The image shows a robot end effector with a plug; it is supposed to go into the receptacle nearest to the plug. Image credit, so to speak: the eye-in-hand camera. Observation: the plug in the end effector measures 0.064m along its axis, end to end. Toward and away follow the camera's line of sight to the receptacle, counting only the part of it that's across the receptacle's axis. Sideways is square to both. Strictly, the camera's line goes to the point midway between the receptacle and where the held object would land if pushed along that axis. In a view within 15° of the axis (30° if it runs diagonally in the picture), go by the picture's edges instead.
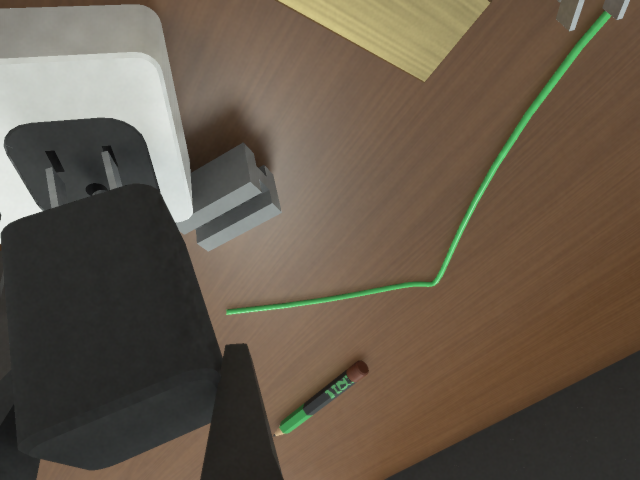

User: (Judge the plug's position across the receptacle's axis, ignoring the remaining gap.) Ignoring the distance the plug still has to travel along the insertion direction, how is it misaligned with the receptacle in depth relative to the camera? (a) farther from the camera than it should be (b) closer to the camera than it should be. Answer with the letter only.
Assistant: b
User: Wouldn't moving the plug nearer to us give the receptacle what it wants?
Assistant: No
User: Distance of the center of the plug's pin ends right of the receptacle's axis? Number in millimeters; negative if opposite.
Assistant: 1
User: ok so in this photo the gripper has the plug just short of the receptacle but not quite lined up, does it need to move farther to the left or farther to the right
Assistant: farther to the left
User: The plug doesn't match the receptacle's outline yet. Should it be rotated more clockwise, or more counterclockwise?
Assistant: It should be rotated more clockwise.
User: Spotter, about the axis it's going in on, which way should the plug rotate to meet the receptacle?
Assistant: Clockwise
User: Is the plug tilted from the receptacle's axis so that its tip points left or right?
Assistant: Left
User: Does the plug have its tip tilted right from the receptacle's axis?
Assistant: No
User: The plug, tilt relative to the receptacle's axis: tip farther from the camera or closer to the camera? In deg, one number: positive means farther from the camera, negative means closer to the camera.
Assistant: -1
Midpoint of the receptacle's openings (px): (89, 174)
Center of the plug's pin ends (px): (91, 180)
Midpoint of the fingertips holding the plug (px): (140, 357)
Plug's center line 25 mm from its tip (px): (109, 260)
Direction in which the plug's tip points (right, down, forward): [-0.40, -0.78, 0.48]
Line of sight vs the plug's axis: 46°
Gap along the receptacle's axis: 4 mm
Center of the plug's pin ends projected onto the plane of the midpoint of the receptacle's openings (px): (92, 171)
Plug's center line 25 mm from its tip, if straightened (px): (82, 260)
